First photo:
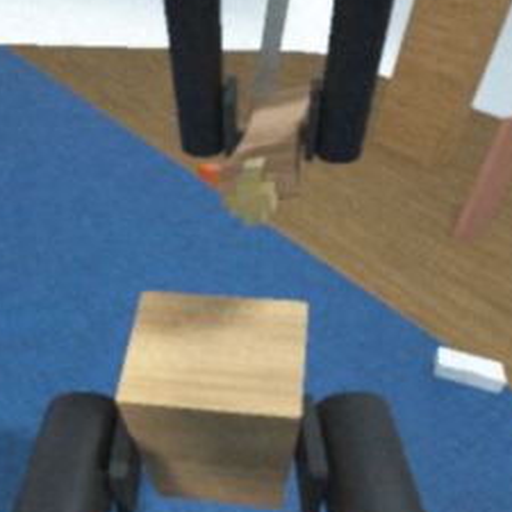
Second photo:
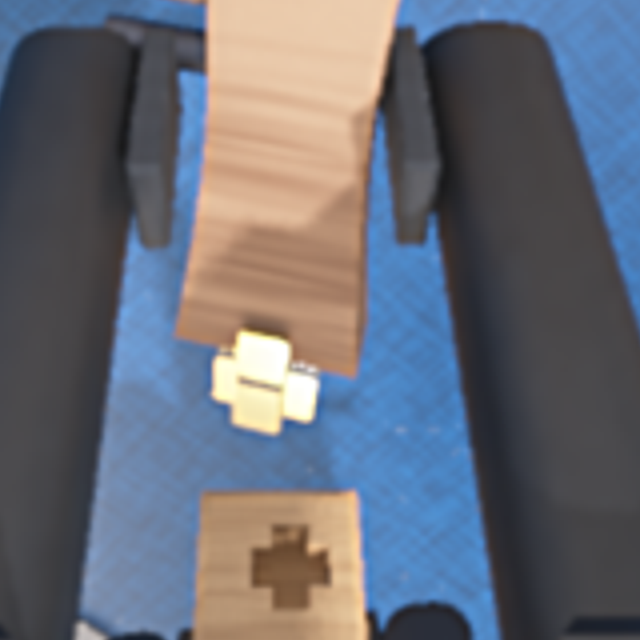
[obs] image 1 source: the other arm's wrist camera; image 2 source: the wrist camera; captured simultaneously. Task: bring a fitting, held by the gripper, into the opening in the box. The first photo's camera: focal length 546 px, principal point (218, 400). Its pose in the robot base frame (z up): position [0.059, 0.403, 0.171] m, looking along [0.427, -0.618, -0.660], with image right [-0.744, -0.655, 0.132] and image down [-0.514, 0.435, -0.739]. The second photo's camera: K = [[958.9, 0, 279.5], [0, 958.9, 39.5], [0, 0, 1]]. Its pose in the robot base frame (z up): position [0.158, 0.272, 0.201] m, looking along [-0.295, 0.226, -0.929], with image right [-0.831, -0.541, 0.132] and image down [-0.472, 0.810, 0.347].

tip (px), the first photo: (250, 205)
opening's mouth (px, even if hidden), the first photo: (238, 385)
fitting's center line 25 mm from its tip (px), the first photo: (270, 150)
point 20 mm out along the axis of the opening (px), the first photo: (251, 285)
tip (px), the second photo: (266, 393)
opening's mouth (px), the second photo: (290, 565)
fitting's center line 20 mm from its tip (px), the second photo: (284, 216)
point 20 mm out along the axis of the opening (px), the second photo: (290, 493)
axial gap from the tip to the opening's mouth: 0.0398 m
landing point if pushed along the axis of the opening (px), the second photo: (272, 560)
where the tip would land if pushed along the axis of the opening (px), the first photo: (225, 386)
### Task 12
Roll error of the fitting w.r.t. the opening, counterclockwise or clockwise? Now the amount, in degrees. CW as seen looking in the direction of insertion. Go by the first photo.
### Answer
clockwise, 14 degrees
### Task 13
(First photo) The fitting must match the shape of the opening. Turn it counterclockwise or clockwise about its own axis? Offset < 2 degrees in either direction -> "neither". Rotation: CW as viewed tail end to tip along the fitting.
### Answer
counterclockwise
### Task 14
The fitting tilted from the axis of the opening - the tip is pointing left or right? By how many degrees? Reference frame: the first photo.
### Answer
left, 6 degrees
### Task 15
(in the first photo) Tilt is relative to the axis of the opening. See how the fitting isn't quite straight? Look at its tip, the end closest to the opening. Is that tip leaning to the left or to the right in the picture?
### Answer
Left
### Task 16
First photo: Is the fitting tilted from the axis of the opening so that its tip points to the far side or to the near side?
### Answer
near side
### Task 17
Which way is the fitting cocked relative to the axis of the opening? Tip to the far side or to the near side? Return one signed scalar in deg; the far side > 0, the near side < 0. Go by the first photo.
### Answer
-14
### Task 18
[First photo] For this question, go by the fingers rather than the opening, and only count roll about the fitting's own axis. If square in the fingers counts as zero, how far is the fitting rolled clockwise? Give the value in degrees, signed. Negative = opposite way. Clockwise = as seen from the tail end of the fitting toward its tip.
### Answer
+13
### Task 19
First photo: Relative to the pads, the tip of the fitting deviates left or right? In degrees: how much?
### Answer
left, 5 degrees
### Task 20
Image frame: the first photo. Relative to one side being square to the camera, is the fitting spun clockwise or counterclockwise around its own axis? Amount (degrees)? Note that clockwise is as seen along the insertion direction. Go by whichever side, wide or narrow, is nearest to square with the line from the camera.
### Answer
clockwise, 31 degrees
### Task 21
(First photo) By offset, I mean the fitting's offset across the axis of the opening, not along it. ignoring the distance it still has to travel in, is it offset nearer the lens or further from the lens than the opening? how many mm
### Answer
further from the lens, 0.8 mm
